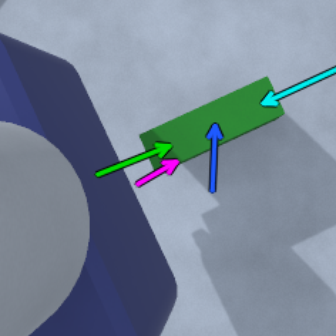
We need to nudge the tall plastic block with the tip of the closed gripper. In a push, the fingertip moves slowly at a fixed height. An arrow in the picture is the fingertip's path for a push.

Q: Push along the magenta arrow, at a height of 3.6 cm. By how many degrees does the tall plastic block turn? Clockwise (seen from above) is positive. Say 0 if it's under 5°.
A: 0
